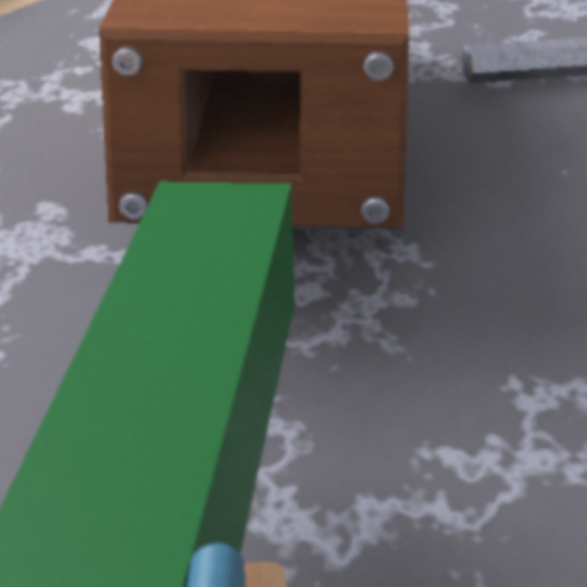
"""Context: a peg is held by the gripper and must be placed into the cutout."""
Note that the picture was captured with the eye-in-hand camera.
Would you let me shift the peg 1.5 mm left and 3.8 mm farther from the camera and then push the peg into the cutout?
Not yet. Tilt the peg's tail end 4 deg right and 4 deg farther from the camera, pivoting on its tip. Twist it 2 deg clockwise, as seen from its tail end. Then make that move, and guide it straight in.
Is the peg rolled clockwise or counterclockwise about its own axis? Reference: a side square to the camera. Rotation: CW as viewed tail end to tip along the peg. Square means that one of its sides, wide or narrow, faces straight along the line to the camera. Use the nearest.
counterclockwise
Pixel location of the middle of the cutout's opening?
(242, 125)
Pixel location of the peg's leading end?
(227, 243)
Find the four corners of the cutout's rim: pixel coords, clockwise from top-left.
(183, 72), (299, 74), (299, 177), (186, 175)
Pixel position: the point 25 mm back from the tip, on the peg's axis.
(193, 344)
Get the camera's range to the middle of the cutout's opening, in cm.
23.0 cm
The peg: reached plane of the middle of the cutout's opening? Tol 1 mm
no
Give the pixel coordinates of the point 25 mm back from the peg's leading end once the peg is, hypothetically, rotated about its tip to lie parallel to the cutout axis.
(205, 357)
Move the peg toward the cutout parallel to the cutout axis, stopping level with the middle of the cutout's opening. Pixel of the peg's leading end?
(254, 108)
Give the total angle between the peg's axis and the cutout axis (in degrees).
6
